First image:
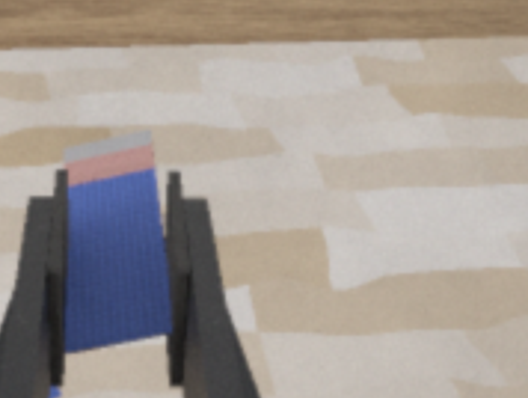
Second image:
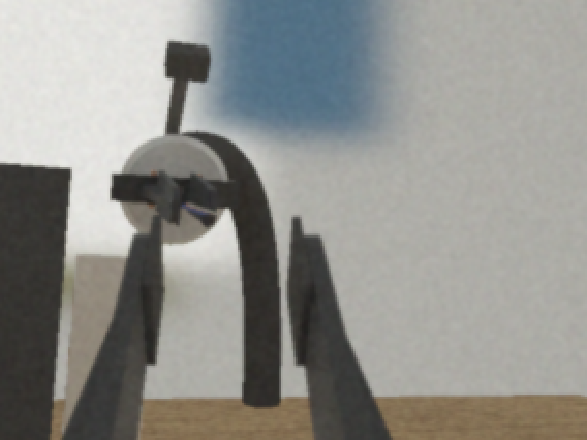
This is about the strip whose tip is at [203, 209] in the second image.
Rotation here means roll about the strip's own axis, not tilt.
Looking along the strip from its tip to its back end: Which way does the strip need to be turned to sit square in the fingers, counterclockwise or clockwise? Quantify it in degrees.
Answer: 15 degrees counterclockwise
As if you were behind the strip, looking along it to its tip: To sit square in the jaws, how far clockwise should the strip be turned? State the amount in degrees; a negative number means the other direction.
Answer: 15
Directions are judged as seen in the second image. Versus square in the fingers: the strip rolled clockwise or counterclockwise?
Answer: clockwise
